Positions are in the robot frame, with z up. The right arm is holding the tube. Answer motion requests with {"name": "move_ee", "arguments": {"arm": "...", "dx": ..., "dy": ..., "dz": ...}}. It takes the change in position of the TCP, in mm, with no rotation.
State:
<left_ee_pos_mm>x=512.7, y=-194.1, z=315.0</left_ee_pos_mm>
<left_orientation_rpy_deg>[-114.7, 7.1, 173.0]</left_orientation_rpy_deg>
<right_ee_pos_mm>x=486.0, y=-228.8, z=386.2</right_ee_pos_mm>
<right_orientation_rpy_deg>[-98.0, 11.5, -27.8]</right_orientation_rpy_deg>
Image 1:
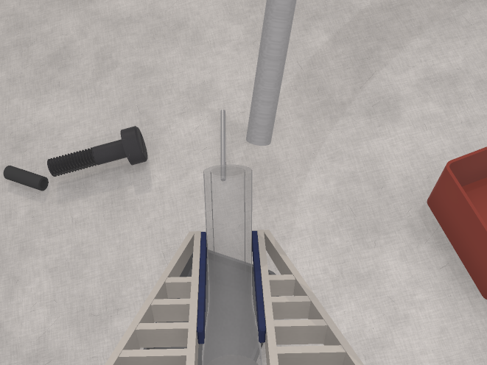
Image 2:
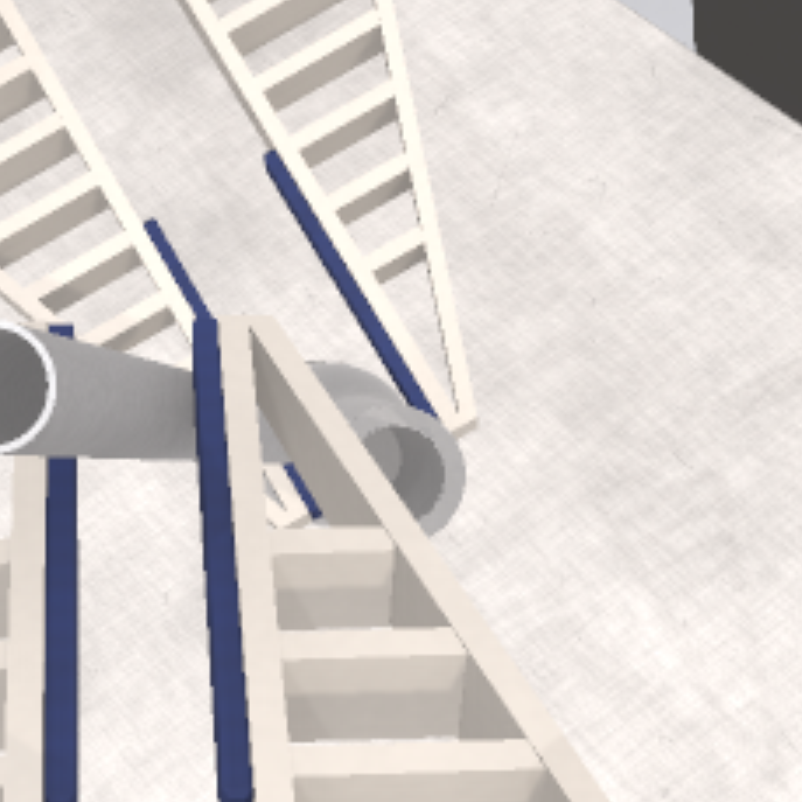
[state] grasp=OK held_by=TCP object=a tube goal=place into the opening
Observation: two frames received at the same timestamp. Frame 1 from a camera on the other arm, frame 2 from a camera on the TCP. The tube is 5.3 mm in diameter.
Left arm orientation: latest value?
[-114.7, 7.1, 173.0]
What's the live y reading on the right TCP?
-228.8 mm
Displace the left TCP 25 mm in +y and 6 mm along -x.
{"name": "move_ee", "arguments": {"arm": "left", "dx": -6.0, "dy": 25.0, "dz": 0.0}}
